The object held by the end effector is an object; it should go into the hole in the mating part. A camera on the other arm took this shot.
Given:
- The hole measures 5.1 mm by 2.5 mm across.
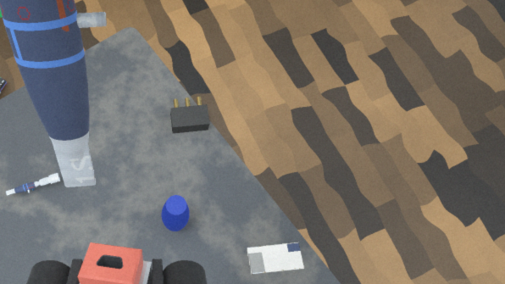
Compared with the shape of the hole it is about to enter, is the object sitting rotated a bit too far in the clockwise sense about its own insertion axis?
No
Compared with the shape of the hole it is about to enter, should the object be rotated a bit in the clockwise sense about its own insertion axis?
Yes
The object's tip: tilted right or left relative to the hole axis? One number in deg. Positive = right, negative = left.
0.0
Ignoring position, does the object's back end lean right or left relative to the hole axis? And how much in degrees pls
0.0 degrees
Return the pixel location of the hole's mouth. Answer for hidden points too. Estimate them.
(110, 261)
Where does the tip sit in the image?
(81, 182)
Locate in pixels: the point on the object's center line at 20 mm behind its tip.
(45, 38)
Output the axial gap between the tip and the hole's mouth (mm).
21.5 mm
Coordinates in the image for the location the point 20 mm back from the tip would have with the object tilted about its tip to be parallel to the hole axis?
(45, 38)
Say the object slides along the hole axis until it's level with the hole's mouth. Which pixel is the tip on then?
(101, 263)
